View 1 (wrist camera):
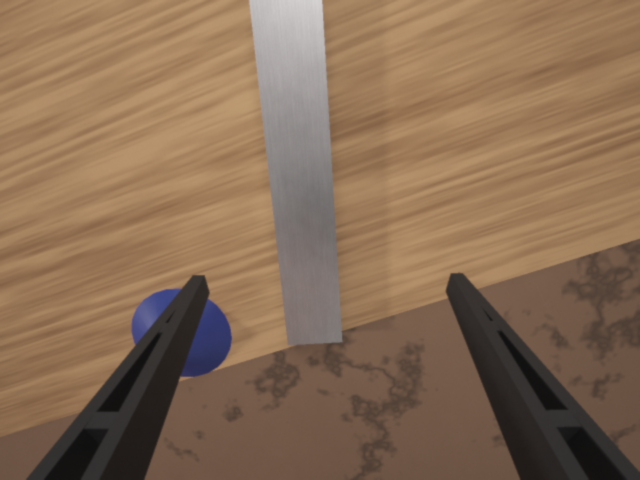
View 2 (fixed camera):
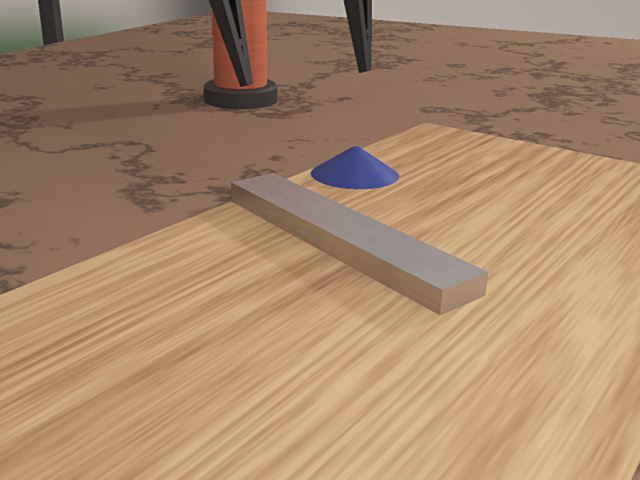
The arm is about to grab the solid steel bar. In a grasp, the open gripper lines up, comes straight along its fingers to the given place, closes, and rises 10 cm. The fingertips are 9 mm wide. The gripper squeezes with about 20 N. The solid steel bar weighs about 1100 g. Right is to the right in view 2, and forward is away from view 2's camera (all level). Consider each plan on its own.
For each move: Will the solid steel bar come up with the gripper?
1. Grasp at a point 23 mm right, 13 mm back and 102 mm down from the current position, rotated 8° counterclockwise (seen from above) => Yes
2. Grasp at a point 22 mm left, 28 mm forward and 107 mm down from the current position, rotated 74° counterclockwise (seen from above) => No
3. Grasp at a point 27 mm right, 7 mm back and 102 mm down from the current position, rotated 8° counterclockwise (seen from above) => Yes
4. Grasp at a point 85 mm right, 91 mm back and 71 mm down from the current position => No
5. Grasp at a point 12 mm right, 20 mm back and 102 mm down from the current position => Yes
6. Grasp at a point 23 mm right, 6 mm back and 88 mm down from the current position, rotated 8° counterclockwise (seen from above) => No
